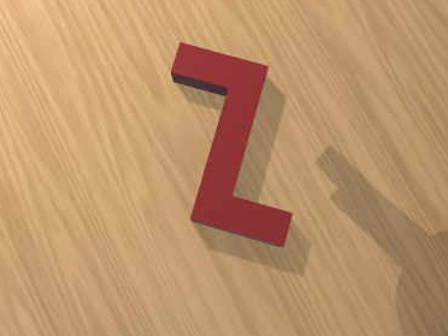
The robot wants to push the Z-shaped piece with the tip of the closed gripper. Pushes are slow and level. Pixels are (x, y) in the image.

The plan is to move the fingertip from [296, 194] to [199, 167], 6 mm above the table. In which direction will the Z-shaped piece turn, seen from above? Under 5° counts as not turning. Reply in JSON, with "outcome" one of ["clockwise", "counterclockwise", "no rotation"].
{"outcome": "clockwise"}
